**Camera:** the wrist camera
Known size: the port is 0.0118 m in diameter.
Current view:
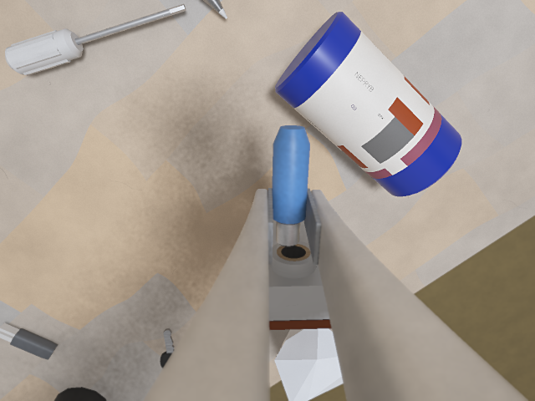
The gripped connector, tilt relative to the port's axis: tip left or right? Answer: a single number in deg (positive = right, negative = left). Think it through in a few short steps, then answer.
Tip at [287, 243]
50 mm back along its center line: [291, 138]
If it were straight, that would be at [289, 139]
The difference has a component of 2.5 px right
At about 2.38 px/mm, that's 2.5 / 2.38 = 1.1 mm
Its rear end leans asin(1.1 / 50) = 1° that way, so its tip points left
=> -1

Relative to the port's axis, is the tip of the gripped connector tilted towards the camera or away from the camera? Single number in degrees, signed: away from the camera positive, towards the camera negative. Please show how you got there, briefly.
If it were straight, the gripped connector would be seen about 60° from end-on
It's seen about 61° from end-on
Its rear end leans 61 - 60 = 1° away from the camera, so its tip points towards the camera
=> -1

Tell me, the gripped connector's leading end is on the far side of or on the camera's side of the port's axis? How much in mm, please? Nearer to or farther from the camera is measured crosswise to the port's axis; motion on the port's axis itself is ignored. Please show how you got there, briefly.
Tip at [287, 243], port at [293, 251]
Gap along the axis ≈ 3.3 mm
Pushed straight in, it lands at [287, 249]
Its miss has a component of 2.6 px away from the camera
Scale that way ≈ 1.09 px/mm
Offset = 2.6 / 1.09 = 2.4 mm
=> far side, 2.4 mm
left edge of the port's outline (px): [281, 251]
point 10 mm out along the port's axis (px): [293, 233]
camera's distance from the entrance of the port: 16.5 cm
